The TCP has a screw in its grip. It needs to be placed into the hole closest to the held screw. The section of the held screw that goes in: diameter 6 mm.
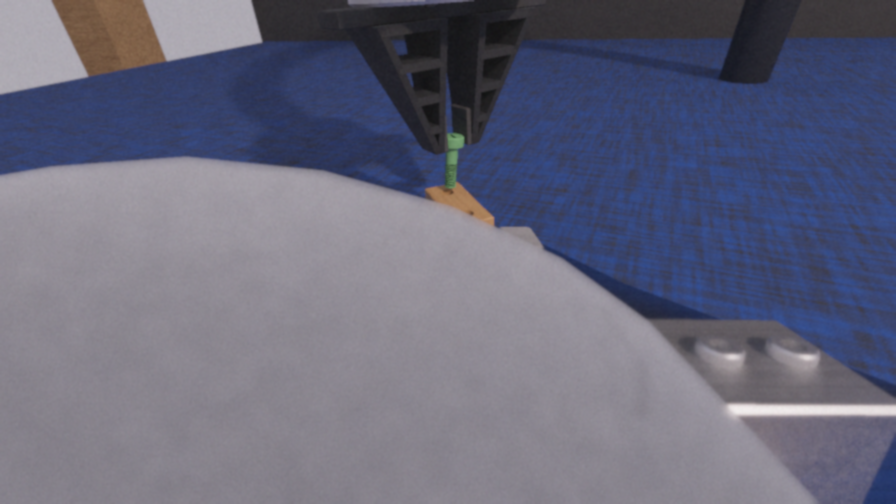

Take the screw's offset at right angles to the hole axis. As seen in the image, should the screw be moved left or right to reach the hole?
Left
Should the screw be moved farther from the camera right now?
No
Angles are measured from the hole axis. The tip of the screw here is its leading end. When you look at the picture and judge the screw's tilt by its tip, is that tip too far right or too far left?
The tip is too far left.
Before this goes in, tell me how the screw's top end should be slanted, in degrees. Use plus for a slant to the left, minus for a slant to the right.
+6°
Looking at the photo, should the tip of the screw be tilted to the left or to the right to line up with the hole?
To the right.
